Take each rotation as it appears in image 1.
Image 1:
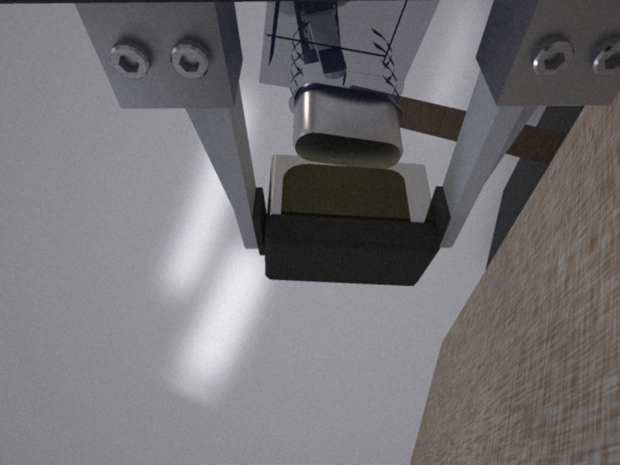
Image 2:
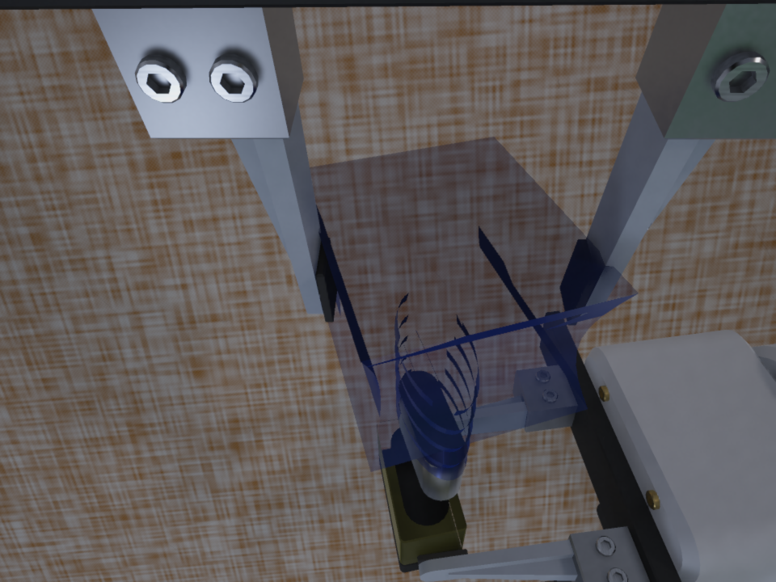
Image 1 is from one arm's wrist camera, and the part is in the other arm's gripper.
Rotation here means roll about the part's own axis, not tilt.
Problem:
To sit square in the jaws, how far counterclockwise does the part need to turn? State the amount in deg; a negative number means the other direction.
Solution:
19
